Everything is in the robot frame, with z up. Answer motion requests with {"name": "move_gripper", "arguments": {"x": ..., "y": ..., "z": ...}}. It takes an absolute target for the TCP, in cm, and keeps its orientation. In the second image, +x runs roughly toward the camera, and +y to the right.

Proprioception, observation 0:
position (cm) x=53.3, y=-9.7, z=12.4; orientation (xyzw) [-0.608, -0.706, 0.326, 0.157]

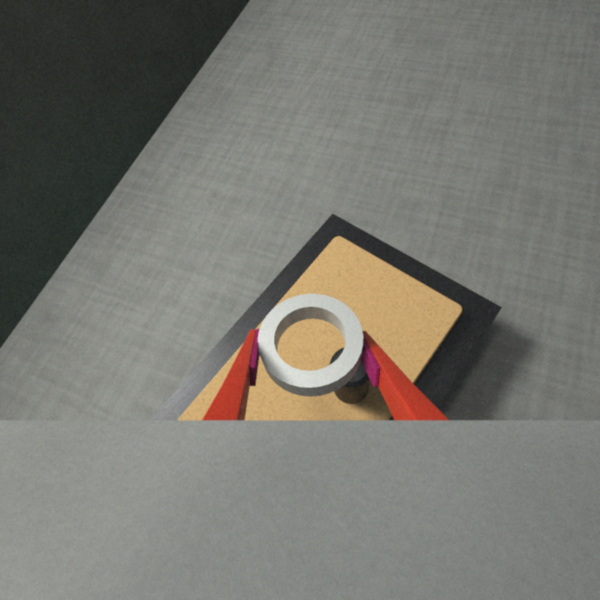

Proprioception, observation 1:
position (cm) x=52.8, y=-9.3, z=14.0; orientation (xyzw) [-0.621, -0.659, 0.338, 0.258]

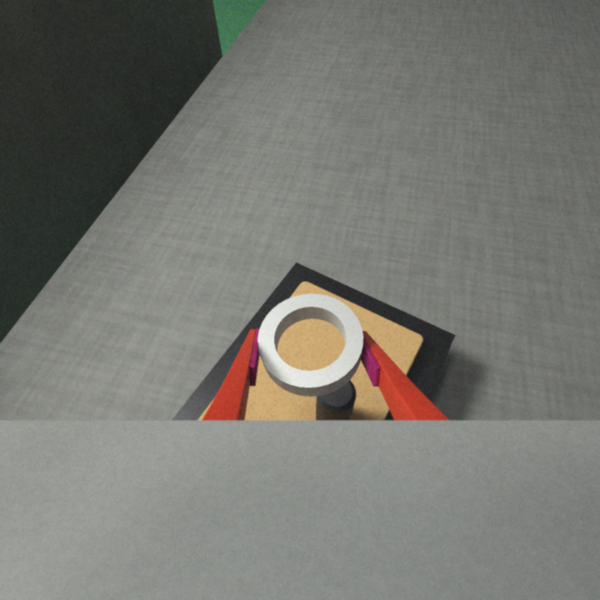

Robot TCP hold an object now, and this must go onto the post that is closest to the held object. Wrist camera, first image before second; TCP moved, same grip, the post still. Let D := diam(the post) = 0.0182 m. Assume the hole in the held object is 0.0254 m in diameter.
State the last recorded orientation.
[-0.621, -0.659, 0.338, 0.258]
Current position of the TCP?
x=52.8, y=-9.3, z=14.0
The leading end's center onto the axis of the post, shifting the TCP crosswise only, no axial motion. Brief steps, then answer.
Now at x=52.8, y=-9.3, z=14.0
Move by x=0.0, y=1.1, z=0.0
x: 52.8 + 0.0 = 52.8
y: -9.3 + 1.1 = -8.2
z: 14.0 + 0.0 = 14.0
Final answer: {"name": "move_gripper", "arguments": {"x": 52.8, "y": -8.2, "z": 14.0}}
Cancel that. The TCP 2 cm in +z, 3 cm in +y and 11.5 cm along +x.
{"name": "move_gripper", "arguments": {"x": 64.3, "y": -6.3, "z": 16.0}}
